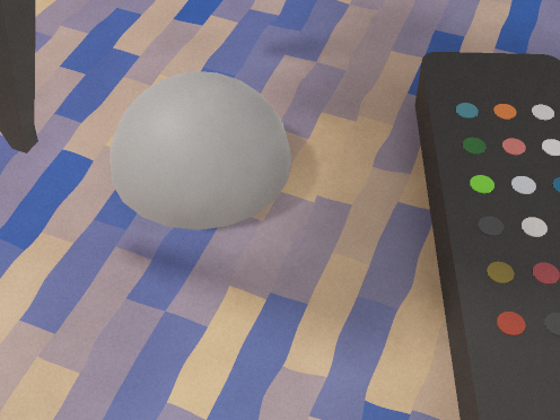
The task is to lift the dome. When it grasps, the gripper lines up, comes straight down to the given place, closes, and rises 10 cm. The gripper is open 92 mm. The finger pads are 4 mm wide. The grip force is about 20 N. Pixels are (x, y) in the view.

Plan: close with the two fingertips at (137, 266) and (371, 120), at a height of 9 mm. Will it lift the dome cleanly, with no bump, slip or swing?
No.
